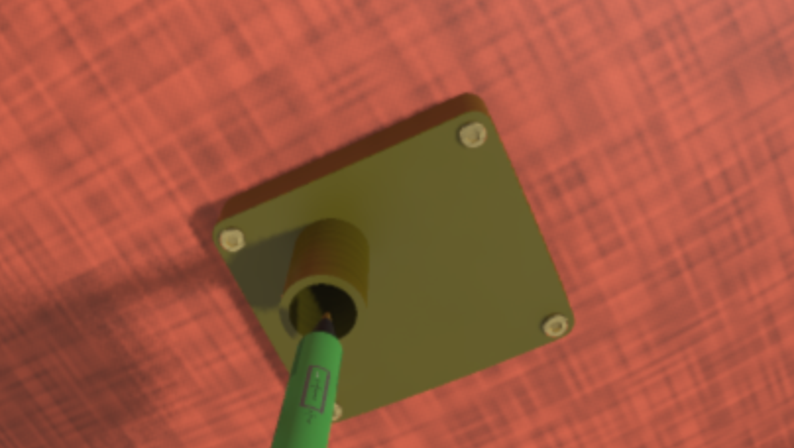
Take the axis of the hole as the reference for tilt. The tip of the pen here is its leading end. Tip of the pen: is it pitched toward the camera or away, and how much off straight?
Away, 3°

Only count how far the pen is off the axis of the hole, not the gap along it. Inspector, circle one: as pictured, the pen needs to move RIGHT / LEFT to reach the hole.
Left
